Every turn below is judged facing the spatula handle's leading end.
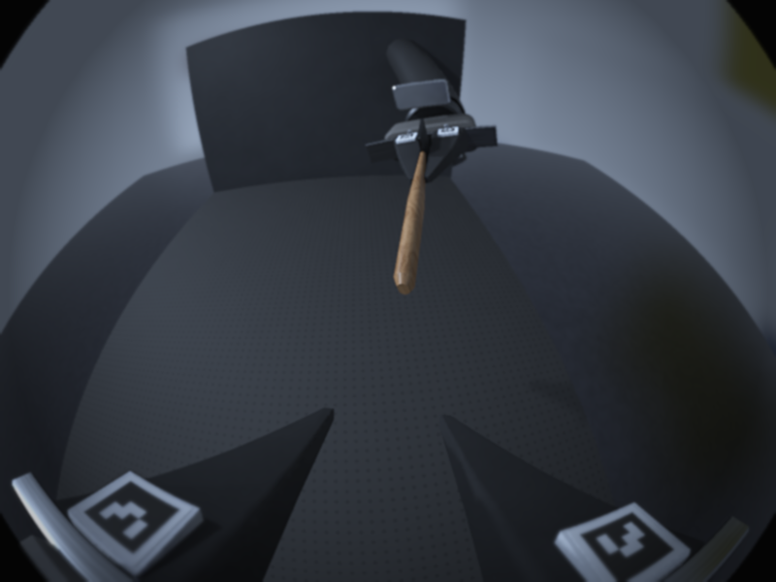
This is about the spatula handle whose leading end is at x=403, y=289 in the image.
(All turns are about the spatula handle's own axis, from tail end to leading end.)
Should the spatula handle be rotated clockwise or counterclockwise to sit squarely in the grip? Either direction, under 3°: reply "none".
none
